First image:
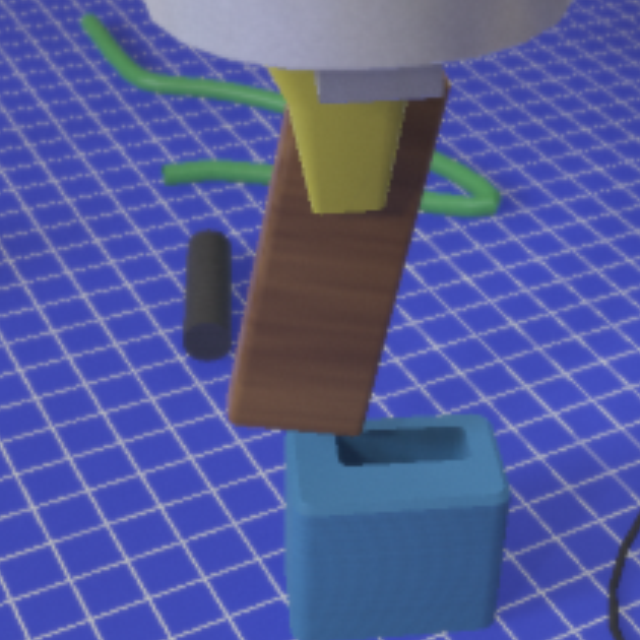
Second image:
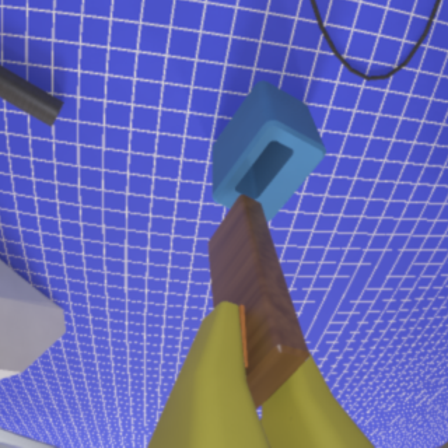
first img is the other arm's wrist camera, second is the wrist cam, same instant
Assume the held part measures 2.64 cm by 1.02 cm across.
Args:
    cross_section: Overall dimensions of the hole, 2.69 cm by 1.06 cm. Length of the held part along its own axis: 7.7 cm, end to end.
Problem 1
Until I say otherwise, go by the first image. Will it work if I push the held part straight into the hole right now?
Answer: No. Tilt the held part's rear end 10° left and 5° closer to the camera, pivoting on its leading end. Shift the held part 22 mm right and 3 mm farther from the camera. Then guide it straight in.
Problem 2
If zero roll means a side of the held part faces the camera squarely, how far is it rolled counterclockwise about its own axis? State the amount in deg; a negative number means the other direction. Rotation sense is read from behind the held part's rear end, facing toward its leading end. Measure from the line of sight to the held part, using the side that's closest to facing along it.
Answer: +12
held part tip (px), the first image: [293, 419]
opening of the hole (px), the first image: [403, 445]
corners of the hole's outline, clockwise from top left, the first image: [334, 432], [463, 425], [472, 459], [339, 466]
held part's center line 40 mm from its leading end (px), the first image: [333, 244]
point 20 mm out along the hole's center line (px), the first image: [408, 367]
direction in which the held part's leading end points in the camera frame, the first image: [-0.25, 0.85, 0.46]
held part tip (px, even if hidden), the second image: [233, 223]
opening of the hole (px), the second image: [263, 171]
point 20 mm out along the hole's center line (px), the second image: [270, 205]
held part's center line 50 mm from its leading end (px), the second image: [251, 312]
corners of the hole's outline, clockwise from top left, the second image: [272, 138], [295, 150], [256, 200], [232, 190]
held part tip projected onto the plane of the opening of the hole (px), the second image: [232, 210]
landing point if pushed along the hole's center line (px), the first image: [293, 451]
